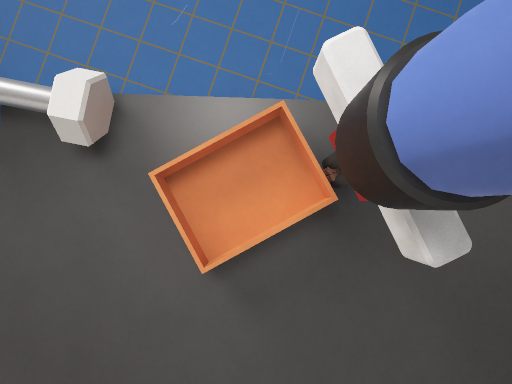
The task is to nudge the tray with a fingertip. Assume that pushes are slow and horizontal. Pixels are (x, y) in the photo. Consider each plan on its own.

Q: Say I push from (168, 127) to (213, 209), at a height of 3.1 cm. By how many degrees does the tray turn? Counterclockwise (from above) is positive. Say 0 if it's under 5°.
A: 36

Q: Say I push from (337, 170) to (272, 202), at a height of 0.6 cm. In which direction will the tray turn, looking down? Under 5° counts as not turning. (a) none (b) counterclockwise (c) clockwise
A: c

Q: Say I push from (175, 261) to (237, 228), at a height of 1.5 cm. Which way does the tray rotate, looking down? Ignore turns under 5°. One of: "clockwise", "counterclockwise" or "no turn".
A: counterclockwise

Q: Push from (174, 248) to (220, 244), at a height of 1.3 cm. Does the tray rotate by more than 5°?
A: Yes

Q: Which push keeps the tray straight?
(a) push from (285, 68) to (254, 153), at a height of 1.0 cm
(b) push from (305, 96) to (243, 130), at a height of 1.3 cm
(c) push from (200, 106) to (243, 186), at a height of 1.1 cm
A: (c)

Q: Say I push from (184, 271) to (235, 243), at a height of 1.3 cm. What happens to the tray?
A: It slides, and turns counterclockwise by about 20° (seen from above).

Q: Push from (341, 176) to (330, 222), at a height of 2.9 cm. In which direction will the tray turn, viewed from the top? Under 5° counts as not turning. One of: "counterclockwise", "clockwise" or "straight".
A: clockwise

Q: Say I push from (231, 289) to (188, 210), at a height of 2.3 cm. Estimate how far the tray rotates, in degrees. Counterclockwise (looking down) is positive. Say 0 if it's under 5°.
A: -38

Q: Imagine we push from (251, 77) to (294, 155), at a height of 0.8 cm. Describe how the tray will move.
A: It slides, and turns clockwise by about 35° (seen from above).

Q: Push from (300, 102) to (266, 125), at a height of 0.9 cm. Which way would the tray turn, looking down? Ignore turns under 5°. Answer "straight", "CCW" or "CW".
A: CCW
